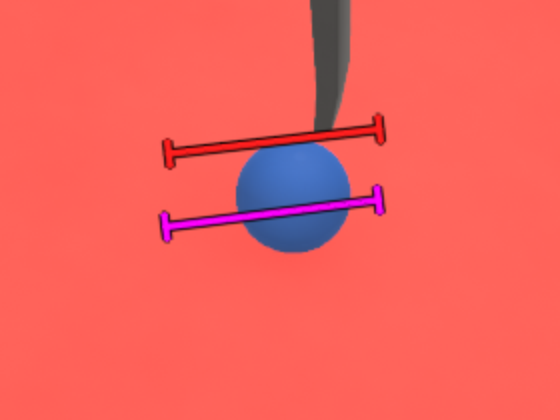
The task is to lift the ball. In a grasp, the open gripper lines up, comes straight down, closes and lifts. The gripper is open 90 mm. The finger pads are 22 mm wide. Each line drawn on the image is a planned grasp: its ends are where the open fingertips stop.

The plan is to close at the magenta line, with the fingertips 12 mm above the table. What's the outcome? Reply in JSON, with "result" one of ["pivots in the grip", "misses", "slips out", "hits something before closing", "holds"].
{"result": "holds"}
